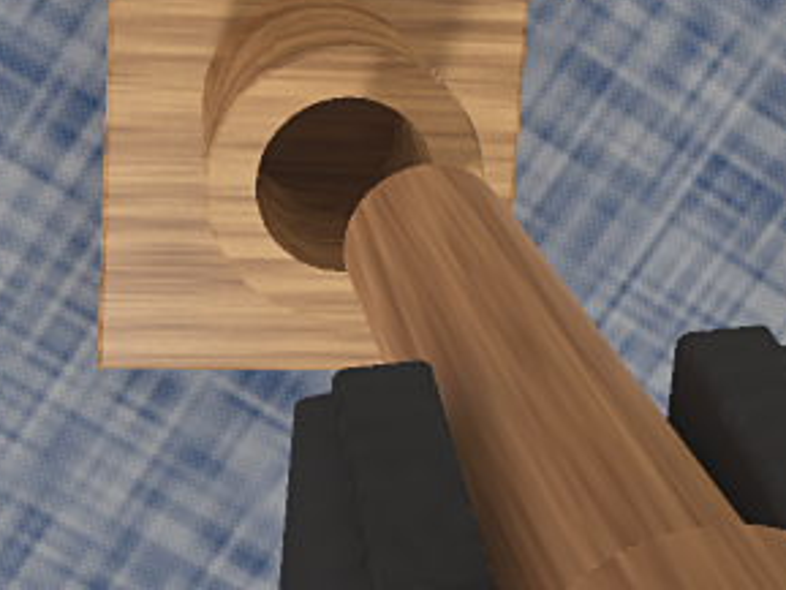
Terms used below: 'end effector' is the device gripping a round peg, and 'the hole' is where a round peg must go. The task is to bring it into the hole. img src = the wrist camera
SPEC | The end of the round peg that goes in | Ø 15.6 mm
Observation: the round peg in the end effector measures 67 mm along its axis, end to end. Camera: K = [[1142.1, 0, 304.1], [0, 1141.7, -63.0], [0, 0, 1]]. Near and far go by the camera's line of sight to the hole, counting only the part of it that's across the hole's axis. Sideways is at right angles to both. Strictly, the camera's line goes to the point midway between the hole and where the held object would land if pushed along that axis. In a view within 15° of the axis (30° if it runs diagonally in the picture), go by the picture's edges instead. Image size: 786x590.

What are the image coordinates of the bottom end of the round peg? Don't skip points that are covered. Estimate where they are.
(427, 243)
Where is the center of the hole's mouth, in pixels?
(346, 185)
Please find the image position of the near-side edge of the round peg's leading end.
(395, 173)
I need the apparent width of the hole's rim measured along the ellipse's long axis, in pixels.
181
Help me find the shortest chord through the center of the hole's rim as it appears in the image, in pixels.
172
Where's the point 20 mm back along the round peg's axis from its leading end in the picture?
(499, 371)
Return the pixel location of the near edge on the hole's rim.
(309, 105)
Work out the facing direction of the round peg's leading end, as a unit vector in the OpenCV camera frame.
[-0.17, -0.22, 0.96]
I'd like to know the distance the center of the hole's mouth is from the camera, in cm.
12.0 cm
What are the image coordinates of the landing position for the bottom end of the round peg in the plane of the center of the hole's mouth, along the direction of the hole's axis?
(400, 192)
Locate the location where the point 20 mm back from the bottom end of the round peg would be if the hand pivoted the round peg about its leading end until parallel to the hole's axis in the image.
(481, 346)
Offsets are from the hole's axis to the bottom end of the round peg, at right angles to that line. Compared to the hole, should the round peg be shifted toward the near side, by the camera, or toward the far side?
Toward the near side, 3.2 mm.
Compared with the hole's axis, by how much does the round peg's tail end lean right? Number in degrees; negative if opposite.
1
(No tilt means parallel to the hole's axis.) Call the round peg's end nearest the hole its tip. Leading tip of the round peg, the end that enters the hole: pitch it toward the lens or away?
Away
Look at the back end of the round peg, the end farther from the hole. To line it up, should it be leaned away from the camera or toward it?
Toward it
